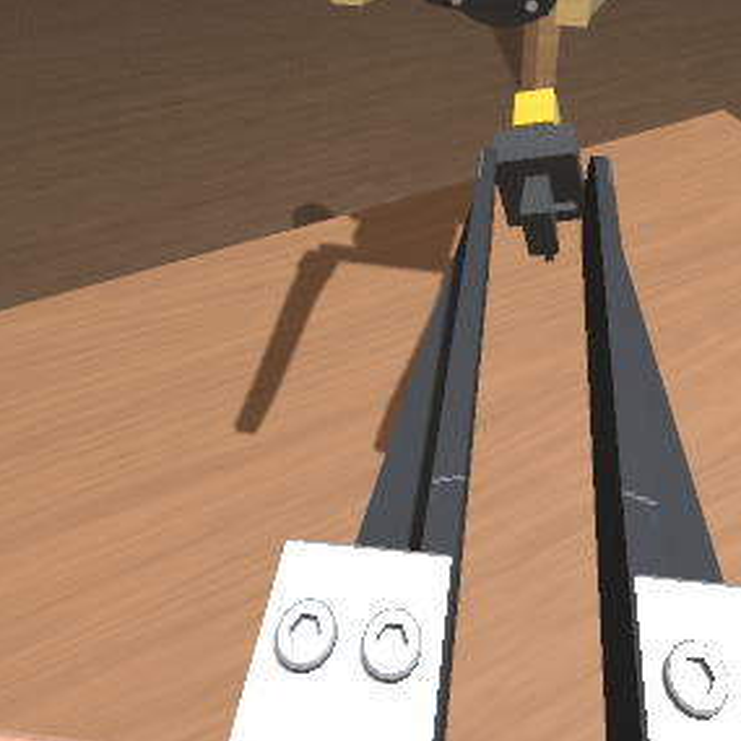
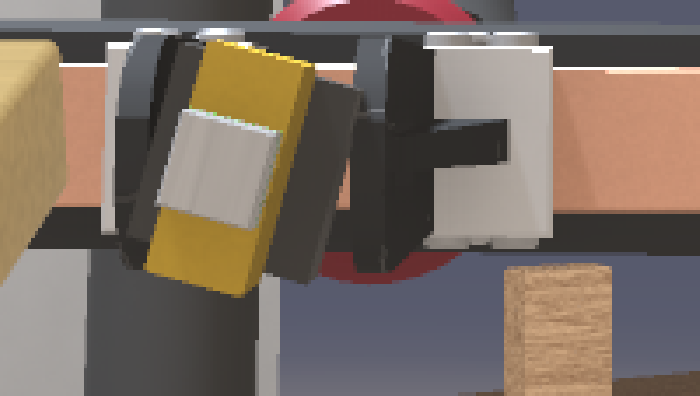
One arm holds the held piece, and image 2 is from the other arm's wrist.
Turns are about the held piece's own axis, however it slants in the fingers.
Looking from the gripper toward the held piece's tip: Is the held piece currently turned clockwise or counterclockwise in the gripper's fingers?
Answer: Counterclockwise
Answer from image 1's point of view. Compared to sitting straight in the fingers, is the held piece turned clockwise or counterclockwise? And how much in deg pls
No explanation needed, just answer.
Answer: 14° counterclockwise
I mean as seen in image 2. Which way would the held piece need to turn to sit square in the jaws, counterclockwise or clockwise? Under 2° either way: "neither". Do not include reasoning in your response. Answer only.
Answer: Counterclockwise
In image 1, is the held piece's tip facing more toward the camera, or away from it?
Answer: Away
